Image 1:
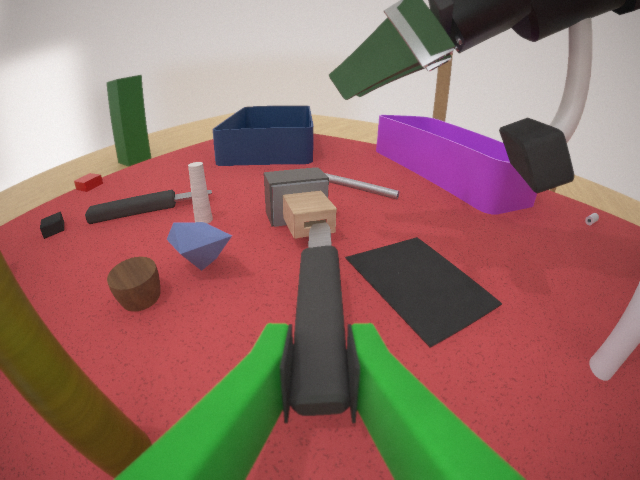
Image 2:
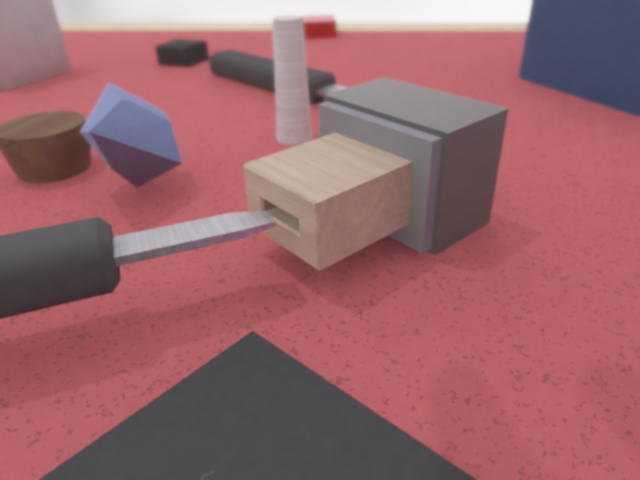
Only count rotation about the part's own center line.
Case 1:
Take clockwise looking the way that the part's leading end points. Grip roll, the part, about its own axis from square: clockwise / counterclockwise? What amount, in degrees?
counterclockwise, 8 degrees

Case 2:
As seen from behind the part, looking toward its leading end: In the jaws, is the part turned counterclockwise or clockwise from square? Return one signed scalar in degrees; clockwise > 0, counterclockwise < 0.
-8
